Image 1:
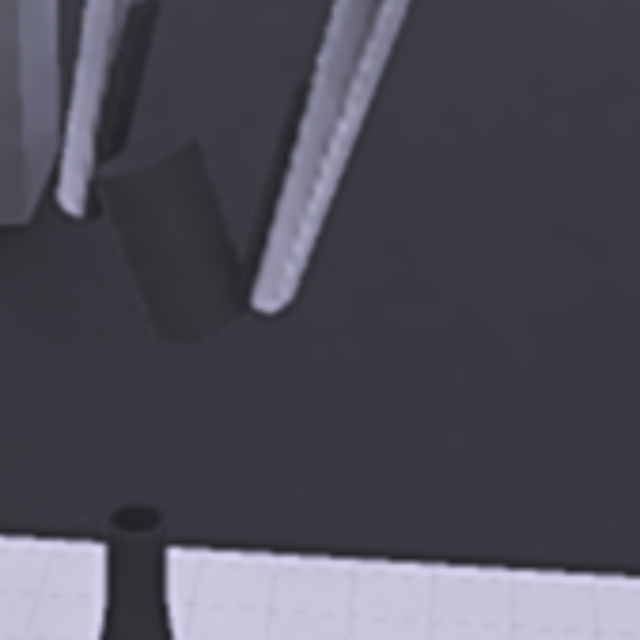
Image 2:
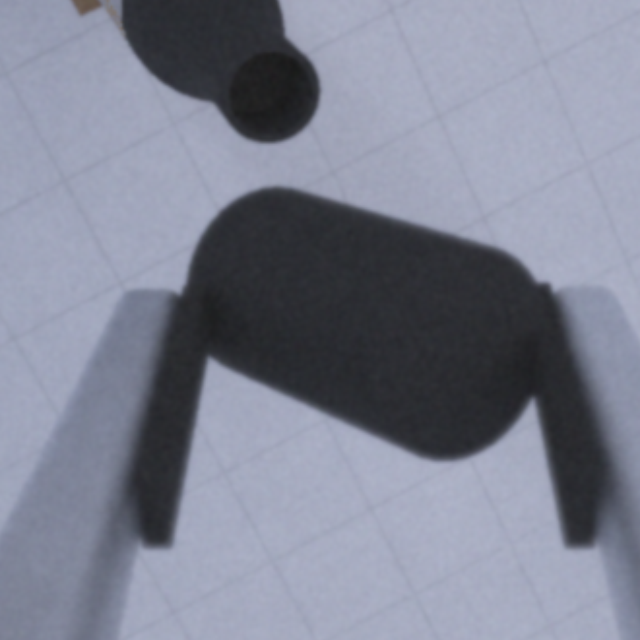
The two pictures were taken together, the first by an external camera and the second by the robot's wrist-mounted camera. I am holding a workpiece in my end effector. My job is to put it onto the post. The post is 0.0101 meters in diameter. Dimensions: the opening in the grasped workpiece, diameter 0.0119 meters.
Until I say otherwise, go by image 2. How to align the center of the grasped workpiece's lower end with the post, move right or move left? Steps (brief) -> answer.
Leading end at (267, 281), post at (270, 93)
Gap along the axis ≈ 32.1 mm
Pushed straight on, it lands at (204, 180)
Its miss has a component of 67.0 px left
Scale that way ≈ 10.07 px/mm
Offset = 67.0 / 10.07 = 6.7 mm
Answer: Right
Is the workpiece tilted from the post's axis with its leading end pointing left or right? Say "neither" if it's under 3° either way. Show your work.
Leading end at (267, 281)
20 mm back along its center line: (411, 335)
If it were straight, that would be at (320, 366)
The difference has a component of 96.0 px right
At about 13.29 px/mm, that's 96.0 / 13.29 = 7.2 mm
Its tail end leans asin(7.2 / 20) = 21° that way, so its leading end points left
Answer: Left
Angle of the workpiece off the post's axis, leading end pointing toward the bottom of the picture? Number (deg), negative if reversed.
4
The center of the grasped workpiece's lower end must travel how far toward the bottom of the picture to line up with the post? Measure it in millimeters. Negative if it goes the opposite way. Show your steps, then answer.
Leading end at (267, 281), post at (270, 93)
Gap along the axis ≈ 32.1 mm
Pushed straight on, it lands at (204, 180)
Its miss has a component of 83.2 px toward the bottom of the picture
Scale that way ≈ 9.98 px/mm
Offset = 83.2 / 9.98 = 8.3 mm
Answer: -8.3
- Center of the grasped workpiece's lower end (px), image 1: (204, 320)
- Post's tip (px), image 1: (136, 518)
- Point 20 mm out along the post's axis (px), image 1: (135, 404)
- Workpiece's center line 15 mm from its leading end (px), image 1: (170, 225)
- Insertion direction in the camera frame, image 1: [0.05, 0.80, 0.60]
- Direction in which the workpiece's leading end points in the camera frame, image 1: [0.38, 0.83, 0.42]
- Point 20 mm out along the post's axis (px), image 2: (315, 143)
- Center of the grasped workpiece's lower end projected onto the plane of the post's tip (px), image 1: (200, 506)
